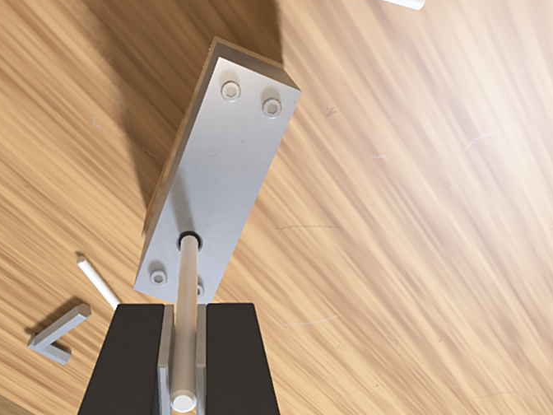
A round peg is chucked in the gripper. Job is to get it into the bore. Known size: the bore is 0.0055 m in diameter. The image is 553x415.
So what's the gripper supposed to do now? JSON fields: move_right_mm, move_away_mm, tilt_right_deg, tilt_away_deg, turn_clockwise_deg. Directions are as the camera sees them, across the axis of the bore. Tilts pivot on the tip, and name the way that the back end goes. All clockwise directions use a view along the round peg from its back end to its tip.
{"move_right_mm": 0.0, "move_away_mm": 0.1, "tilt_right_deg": -1, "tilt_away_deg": 0, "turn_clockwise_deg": 0}
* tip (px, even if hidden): (189, 242)
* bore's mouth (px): (189, 242)
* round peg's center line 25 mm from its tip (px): (187, 287)
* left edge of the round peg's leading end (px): (183, 242)
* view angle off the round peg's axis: 21°
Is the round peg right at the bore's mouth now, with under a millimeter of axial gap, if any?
yes
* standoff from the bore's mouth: 0 mm
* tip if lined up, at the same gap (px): (189, 243)
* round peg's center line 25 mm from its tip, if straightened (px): (186, 287)
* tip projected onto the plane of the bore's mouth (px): (189, 242)
